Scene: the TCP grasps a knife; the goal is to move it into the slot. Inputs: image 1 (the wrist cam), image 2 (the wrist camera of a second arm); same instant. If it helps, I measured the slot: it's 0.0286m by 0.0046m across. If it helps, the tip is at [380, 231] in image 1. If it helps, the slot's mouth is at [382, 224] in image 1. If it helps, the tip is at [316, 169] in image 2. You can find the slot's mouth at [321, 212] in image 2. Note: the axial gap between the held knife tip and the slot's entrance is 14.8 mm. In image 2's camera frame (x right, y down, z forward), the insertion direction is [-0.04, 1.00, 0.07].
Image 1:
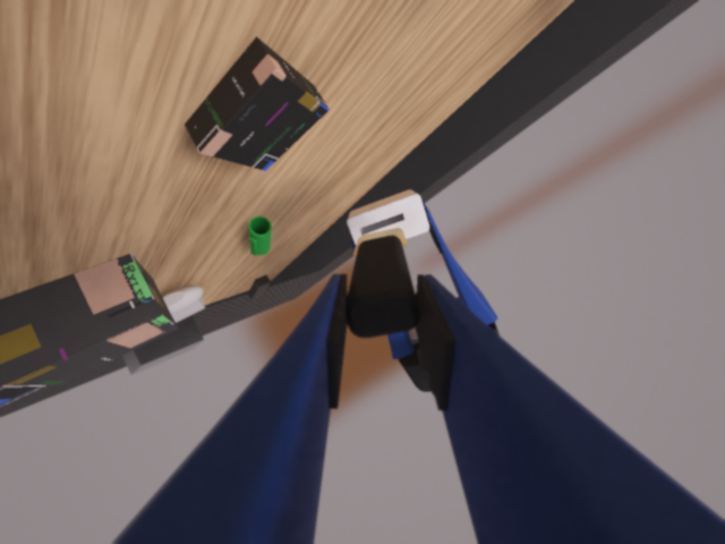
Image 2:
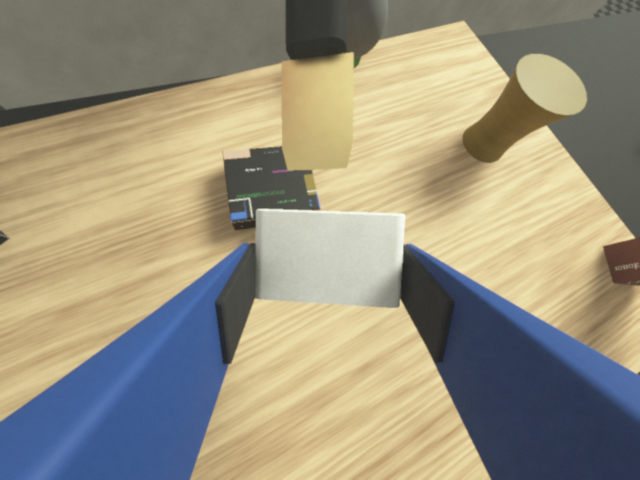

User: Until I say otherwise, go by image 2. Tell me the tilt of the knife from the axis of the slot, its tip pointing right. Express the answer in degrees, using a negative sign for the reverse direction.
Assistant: 2
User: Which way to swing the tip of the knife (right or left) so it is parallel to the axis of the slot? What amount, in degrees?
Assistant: left, 2 deg
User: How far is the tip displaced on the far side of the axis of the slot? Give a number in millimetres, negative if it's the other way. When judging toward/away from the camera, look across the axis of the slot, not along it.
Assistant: -1
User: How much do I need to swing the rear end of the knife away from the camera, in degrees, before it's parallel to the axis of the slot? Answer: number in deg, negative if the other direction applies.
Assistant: 0
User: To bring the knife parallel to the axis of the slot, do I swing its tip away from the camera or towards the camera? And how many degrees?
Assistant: 0 deg
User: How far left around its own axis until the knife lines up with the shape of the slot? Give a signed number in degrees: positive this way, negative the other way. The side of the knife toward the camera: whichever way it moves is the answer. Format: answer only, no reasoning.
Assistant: -7
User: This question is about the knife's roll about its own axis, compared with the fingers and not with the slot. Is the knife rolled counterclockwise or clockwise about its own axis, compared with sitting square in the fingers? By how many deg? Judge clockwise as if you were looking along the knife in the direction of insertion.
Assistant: counterclockwise, 14 deg
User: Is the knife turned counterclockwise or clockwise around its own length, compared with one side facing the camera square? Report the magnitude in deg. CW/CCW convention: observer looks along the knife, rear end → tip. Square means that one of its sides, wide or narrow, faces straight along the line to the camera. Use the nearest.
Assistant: clockwise, 13 deg
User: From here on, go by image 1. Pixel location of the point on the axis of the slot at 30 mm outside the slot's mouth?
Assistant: [384, 235]
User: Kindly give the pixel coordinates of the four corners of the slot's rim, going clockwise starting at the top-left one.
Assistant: [358, 228], [403, 212], [405, 219], [361, 235]
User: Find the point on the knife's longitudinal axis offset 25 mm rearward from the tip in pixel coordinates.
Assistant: [380, 243]
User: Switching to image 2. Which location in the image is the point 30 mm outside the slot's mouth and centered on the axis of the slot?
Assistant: [324, 125]
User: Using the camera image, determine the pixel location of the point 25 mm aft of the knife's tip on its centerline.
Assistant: [316, 96]
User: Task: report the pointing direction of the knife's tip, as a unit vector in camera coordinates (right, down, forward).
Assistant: [0.00, 1.00, 0.06]
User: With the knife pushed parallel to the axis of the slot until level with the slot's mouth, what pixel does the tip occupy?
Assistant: [315, 211]
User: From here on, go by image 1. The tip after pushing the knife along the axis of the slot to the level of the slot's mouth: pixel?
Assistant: [379, 226]
